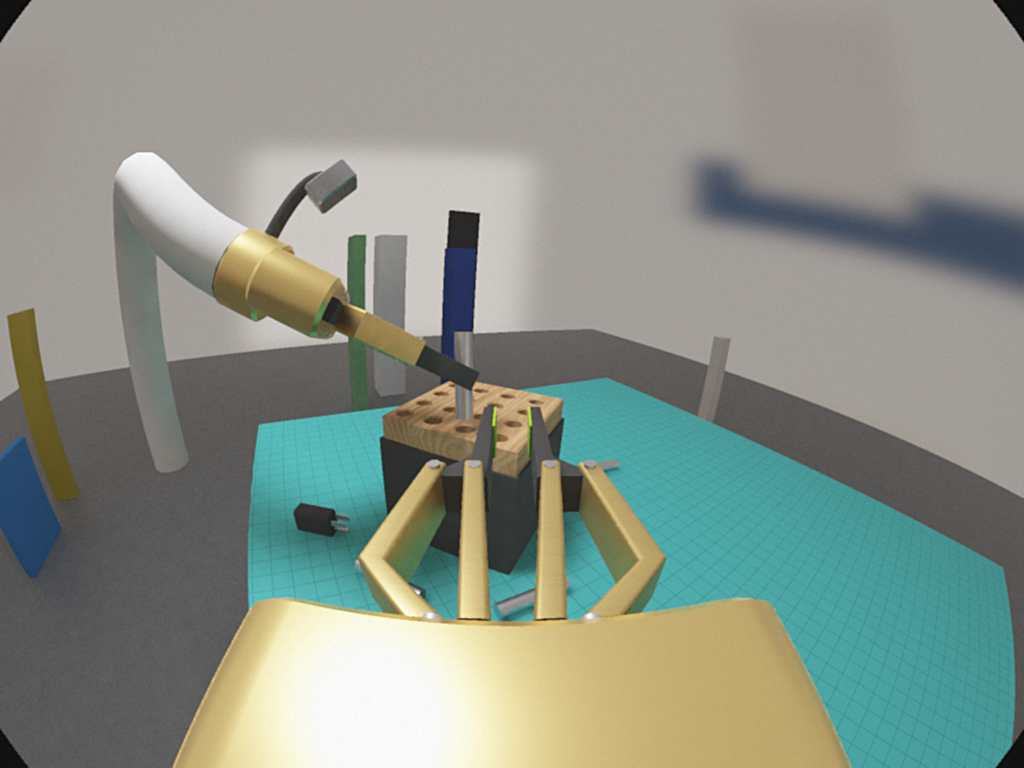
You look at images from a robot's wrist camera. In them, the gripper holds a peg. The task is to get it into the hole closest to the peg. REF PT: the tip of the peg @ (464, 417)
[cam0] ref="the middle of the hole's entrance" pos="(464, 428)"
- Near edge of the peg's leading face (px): (464, 419)
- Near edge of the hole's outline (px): (464, 432)
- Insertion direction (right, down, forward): [-0.07, 0.95, 0.31]
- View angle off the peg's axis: 79 degrees
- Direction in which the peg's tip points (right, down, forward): [0.00, 0.99, 0.11]
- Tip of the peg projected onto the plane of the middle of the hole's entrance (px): (464, 430)
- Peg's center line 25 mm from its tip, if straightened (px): (465, 391)
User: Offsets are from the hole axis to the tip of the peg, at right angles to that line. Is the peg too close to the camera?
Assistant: Yes.
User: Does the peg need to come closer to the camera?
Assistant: No.
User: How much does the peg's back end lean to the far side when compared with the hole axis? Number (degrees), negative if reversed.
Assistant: 12
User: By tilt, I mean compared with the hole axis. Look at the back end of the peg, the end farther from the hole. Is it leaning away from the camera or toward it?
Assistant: Away
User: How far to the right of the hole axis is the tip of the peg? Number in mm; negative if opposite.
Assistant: -0.5
